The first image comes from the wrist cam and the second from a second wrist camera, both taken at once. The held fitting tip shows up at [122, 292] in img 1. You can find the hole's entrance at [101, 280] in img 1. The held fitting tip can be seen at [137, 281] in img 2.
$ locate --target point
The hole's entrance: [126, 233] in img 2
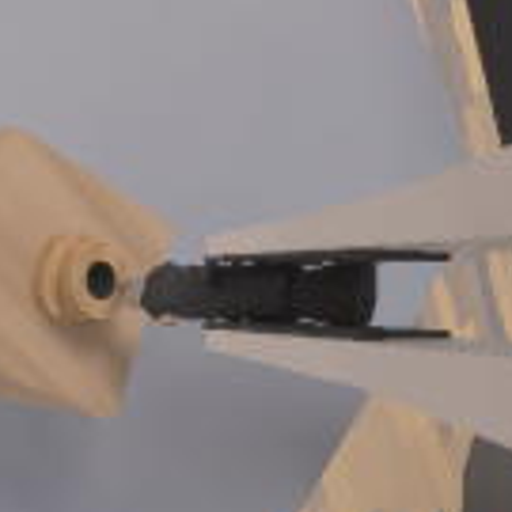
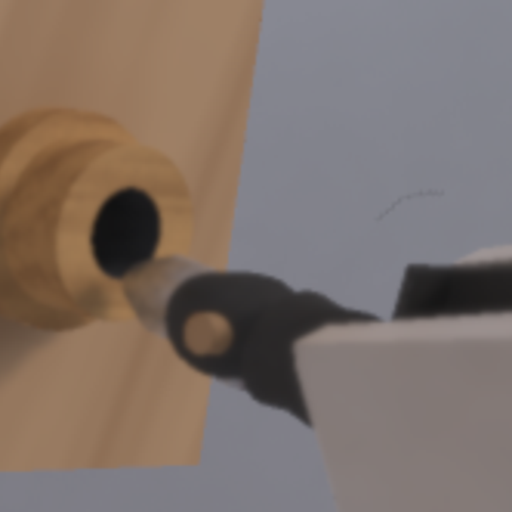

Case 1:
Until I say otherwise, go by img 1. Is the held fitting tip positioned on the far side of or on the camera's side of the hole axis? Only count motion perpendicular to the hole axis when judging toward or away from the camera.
Far side
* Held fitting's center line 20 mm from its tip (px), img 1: [214, 292]
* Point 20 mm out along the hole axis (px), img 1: [178, 280]
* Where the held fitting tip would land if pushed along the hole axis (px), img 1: [112, 292]
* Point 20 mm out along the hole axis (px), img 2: [327, 276]
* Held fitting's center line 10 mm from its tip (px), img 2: [236, 324]
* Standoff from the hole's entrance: 2.9 mm
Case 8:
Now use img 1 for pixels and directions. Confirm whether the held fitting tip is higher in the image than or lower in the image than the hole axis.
Lower
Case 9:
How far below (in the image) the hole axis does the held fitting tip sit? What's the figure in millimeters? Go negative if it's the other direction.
2.1
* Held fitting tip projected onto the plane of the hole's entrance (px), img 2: [111, 274]
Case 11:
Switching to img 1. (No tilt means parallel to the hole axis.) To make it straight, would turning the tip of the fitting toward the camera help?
No
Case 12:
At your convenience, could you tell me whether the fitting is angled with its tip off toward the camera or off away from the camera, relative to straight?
Toward
